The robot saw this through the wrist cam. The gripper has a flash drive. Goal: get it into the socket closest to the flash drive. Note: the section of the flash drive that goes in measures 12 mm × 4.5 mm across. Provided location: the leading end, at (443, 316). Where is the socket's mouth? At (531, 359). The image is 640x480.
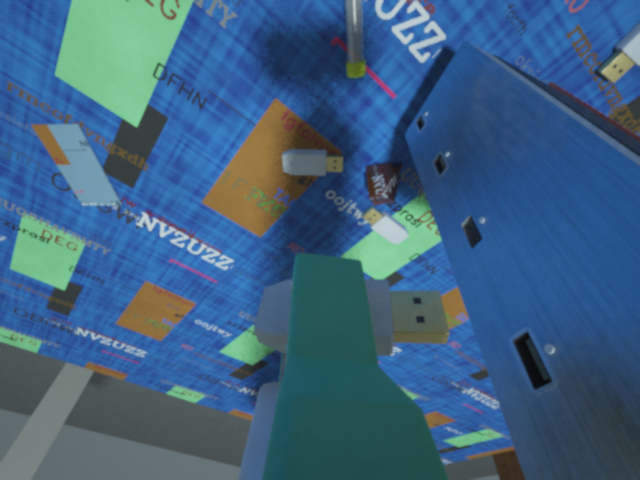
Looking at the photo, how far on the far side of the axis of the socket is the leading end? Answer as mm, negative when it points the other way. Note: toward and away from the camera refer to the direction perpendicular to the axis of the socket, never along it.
4.8
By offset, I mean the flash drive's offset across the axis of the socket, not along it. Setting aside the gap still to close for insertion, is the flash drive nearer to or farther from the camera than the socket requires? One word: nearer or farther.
farther
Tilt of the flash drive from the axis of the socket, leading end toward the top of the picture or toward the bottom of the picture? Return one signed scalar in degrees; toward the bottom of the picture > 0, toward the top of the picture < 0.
-16.7
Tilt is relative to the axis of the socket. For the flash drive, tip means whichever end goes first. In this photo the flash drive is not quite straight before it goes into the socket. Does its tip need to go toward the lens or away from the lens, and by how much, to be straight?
Away from the lens, 24.1°
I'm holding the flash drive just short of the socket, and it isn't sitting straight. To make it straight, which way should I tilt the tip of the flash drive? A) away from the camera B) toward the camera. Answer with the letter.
A
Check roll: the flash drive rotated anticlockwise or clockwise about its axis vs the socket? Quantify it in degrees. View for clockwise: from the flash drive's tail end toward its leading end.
0.9 deg anticlockwise
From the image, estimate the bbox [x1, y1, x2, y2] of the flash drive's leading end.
[437, 289, 450, 344]
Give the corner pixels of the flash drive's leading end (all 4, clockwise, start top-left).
(439, 289), (450, 333), (447, 344), (437, 301)
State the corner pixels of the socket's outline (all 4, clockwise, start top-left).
(512, 340), (527, 330), (553, 381), (534, 390)
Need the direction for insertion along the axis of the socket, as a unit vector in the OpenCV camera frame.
[0.92, 0.32, 0.23]
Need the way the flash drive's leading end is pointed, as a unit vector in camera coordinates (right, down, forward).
[0.99, -0.02, -0.14]
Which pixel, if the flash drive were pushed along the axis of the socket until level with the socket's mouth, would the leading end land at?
(516, 339)
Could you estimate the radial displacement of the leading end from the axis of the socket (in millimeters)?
6.0
